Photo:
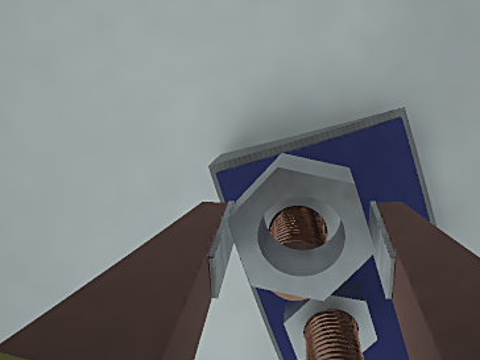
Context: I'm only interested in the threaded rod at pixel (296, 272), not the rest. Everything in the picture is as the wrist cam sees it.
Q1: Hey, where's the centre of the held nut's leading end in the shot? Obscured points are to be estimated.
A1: x=302, y=215
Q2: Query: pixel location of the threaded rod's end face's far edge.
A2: x=296, y=300
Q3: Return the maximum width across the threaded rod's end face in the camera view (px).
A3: 63
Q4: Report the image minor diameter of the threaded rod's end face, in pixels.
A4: 56
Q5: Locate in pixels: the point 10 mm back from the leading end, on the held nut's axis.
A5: x=301, y=231
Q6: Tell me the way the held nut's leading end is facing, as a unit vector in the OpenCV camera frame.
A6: [0.02, -0.04, 1.00]
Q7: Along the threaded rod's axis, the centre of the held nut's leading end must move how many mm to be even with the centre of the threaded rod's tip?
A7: 1 mm
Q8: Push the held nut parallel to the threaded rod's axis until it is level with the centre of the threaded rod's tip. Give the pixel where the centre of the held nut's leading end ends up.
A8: x=302, y=214
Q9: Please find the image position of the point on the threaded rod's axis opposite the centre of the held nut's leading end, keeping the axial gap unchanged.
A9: x=296, y=273
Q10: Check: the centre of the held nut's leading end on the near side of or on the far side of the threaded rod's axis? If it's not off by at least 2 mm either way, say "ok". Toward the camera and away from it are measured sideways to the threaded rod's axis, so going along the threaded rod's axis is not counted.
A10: near side
